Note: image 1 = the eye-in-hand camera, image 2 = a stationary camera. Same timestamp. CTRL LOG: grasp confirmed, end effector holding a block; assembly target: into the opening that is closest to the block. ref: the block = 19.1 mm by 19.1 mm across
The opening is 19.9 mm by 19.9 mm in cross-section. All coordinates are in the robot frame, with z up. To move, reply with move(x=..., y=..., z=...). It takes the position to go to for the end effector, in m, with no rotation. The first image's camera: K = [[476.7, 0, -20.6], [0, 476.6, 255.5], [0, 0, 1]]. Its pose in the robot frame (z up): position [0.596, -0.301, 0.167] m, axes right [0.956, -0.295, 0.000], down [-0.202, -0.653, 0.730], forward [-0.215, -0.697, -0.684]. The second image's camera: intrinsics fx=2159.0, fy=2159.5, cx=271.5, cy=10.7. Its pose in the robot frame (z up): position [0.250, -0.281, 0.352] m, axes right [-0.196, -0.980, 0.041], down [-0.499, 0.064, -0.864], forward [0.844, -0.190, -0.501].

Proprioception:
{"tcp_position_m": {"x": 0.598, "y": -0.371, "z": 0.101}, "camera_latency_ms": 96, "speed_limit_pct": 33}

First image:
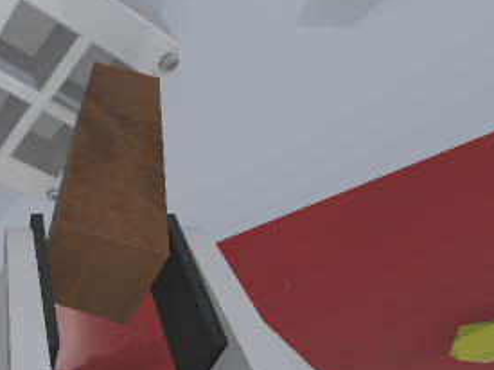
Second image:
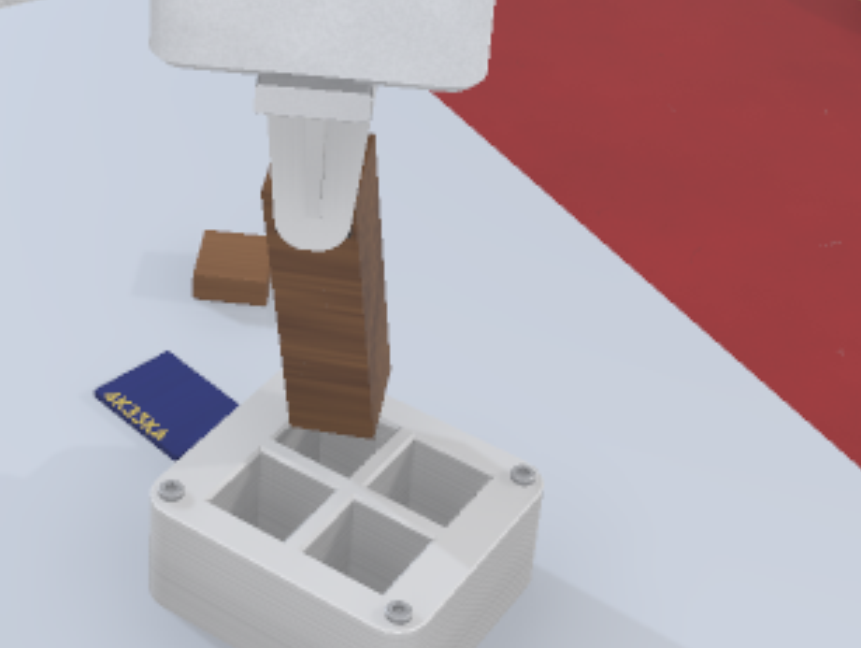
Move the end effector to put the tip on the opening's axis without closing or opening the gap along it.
move(x=0.594, y=-0.369, z=0.101)
